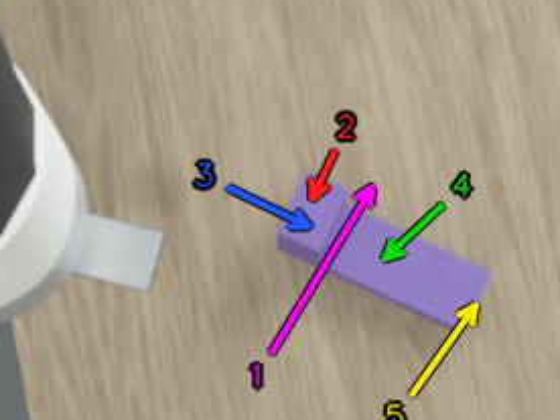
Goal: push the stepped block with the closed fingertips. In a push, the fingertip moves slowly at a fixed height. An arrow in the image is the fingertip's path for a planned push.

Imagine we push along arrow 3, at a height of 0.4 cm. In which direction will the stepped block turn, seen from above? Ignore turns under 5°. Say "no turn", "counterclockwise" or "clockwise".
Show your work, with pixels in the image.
The push goes from (229, 188) to (308, 226).
In the image, it goes mostly right.
The center of mass is at (360, 246). Projected to the push's height, it's at (359, 250).
The push's line passes through the center of mass.
Pushing right, through the center of mass, slides it with almost no turn.
Answer: no turn
